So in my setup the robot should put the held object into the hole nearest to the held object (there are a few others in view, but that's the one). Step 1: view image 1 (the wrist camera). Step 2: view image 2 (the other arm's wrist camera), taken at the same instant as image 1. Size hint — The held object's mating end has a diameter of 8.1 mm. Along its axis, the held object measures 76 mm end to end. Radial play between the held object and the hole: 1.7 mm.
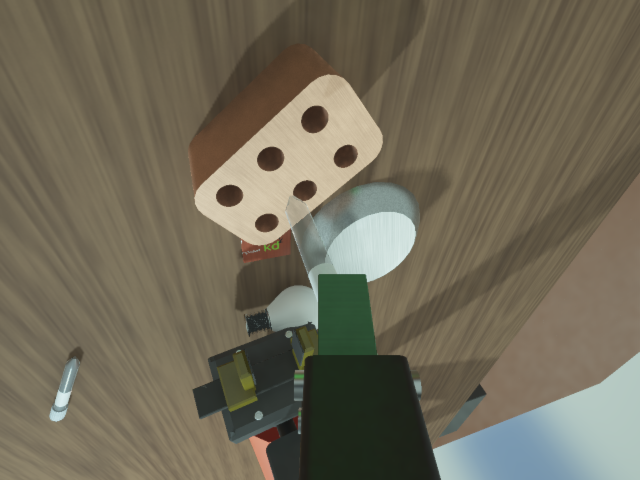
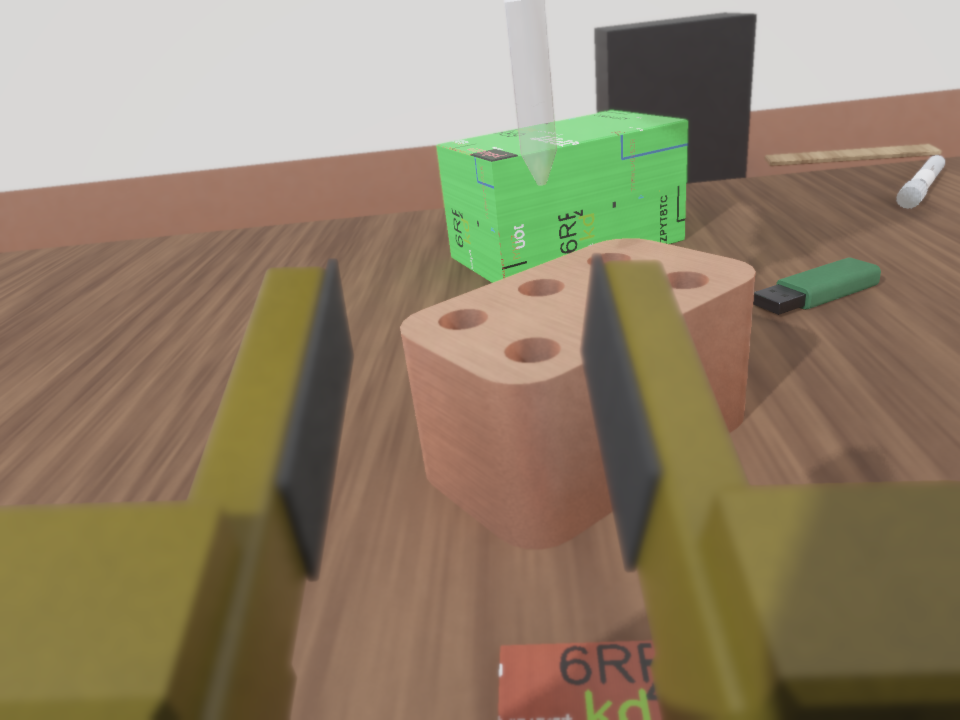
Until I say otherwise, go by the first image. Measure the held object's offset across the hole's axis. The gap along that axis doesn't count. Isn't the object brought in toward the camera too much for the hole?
No
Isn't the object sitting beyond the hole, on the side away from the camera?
Yes
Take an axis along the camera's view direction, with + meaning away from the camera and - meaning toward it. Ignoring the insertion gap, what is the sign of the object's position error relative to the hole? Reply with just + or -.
+
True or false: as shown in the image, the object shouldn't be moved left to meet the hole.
False
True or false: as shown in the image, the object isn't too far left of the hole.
True
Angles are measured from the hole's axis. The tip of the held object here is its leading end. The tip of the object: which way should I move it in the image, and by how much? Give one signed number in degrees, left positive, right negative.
2°
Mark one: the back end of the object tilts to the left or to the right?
left
